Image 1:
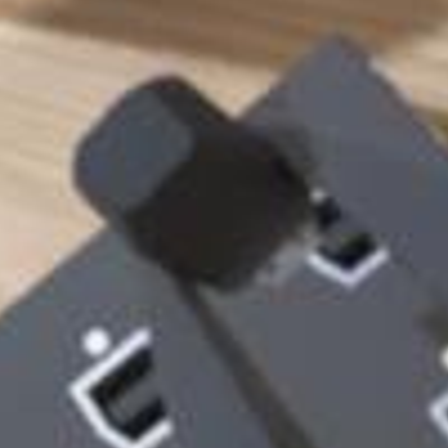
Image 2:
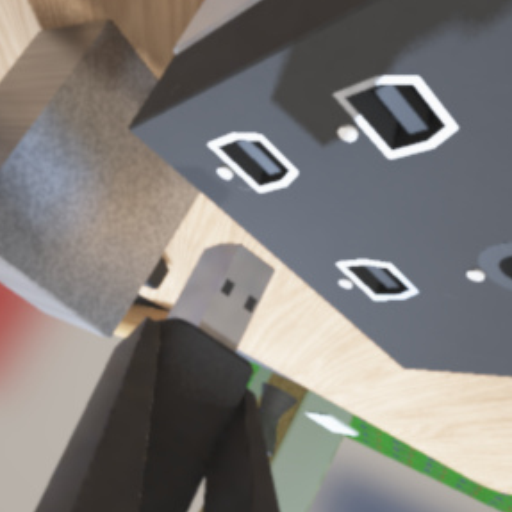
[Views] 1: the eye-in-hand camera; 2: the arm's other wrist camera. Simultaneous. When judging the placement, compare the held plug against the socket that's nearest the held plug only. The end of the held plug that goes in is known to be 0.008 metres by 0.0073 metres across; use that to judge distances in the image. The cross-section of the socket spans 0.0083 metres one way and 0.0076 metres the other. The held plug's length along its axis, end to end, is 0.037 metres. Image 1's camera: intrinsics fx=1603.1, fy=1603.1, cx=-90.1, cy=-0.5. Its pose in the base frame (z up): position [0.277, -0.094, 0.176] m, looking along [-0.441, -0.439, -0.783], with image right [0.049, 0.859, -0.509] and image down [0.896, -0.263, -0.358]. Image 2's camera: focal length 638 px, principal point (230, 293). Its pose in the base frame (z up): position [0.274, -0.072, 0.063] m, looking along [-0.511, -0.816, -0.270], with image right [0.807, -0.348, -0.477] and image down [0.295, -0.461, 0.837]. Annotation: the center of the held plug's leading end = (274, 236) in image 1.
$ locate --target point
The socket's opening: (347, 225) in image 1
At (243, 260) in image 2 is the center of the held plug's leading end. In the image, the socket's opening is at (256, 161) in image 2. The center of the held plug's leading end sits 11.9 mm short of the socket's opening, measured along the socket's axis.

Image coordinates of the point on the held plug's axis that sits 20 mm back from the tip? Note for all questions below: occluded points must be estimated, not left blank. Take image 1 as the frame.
(205, 193)

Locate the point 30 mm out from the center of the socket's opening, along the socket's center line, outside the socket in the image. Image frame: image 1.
(259, 159)

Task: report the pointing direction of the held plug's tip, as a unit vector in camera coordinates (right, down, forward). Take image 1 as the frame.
[0.47, 0.30, 0.83]

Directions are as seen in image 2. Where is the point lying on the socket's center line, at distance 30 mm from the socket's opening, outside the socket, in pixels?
(144, 369)

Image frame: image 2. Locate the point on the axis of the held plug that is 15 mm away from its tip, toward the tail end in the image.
(189, 366)

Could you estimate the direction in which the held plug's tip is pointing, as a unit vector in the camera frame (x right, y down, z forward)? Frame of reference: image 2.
[0.42, -0.84, 0.35]

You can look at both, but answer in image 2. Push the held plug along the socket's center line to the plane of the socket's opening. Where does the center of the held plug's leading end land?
(281, 185)

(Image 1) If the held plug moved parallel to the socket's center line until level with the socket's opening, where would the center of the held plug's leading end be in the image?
(307, 257)

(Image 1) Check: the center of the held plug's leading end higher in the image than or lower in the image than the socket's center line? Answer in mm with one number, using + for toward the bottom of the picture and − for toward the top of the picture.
+3

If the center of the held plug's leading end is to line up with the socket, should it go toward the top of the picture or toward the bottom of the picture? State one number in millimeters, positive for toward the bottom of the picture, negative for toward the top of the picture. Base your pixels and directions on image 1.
-3

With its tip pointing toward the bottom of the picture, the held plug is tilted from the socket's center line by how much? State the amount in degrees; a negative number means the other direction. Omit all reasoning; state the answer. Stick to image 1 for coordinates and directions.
0

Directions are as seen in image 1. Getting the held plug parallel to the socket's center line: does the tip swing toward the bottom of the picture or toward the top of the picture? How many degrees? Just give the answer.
0°

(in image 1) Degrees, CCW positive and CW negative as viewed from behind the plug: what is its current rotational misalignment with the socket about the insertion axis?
7°

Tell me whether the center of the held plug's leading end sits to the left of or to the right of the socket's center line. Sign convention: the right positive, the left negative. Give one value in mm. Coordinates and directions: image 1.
-4

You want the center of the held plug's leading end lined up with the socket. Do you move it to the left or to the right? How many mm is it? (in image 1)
4 mm right

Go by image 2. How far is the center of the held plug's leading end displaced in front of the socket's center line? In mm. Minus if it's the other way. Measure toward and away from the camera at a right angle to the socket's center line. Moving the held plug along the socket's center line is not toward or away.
-2

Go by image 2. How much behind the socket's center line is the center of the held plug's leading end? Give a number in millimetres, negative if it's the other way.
+2
